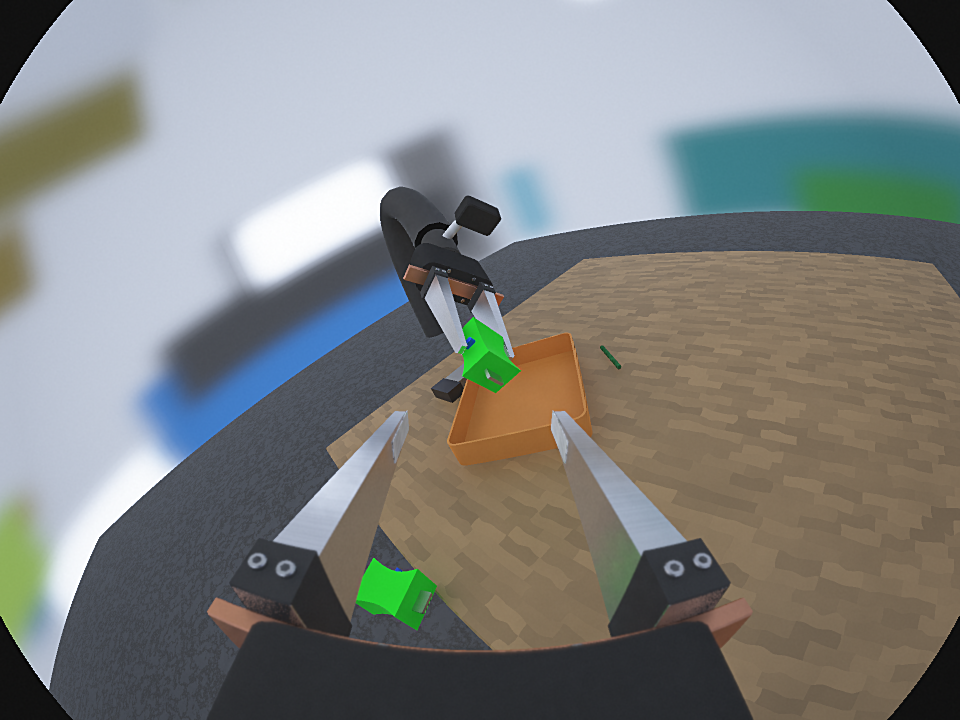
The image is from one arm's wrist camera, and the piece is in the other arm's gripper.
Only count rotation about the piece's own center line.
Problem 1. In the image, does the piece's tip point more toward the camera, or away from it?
toward
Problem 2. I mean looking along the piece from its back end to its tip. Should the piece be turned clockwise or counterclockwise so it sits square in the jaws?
clockwise
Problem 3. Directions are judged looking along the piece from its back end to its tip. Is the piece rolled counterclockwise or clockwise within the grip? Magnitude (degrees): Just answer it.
counterclockwise, 17.2°
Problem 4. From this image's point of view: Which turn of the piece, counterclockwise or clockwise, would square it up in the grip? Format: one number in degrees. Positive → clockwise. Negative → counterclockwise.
-17.2
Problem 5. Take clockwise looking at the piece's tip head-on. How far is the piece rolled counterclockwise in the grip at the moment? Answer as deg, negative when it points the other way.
-17.2
